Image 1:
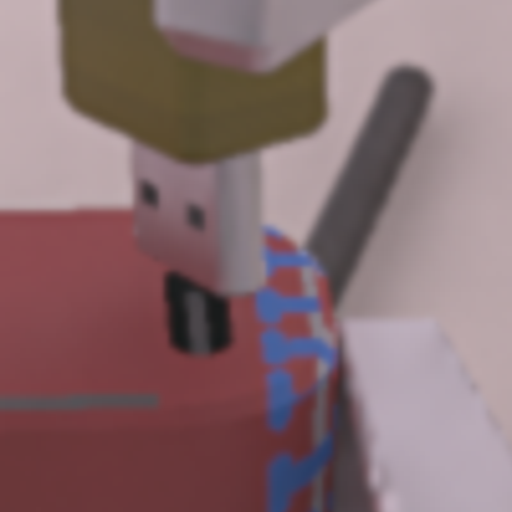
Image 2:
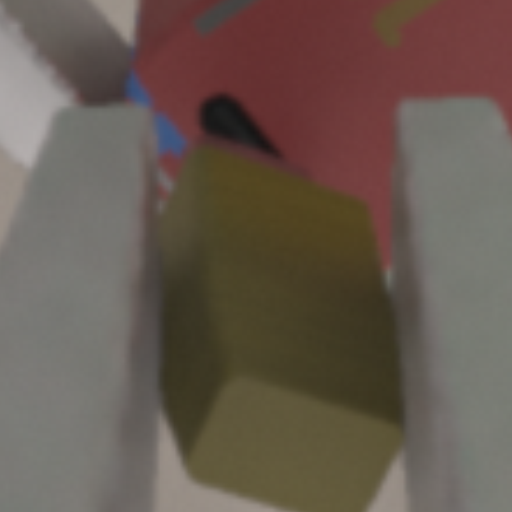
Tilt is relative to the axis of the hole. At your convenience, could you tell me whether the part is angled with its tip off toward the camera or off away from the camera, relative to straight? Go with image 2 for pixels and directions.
Toward
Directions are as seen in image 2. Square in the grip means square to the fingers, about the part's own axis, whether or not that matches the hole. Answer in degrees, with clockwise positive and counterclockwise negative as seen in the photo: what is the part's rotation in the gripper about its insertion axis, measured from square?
+24.0°
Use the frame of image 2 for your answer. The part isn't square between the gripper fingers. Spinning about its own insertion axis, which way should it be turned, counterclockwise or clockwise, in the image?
counterclockwise
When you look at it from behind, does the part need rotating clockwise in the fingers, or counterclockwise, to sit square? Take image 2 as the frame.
counterclockwise
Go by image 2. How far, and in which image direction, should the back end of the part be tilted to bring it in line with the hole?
4.2° to the left
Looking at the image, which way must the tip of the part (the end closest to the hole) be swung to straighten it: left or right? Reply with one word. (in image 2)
right
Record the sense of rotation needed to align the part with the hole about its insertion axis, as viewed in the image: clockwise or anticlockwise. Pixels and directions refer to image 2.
clockwise
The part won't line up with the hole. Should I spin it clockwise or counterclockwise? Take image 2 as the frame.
Spin it 31.2° clockwise.
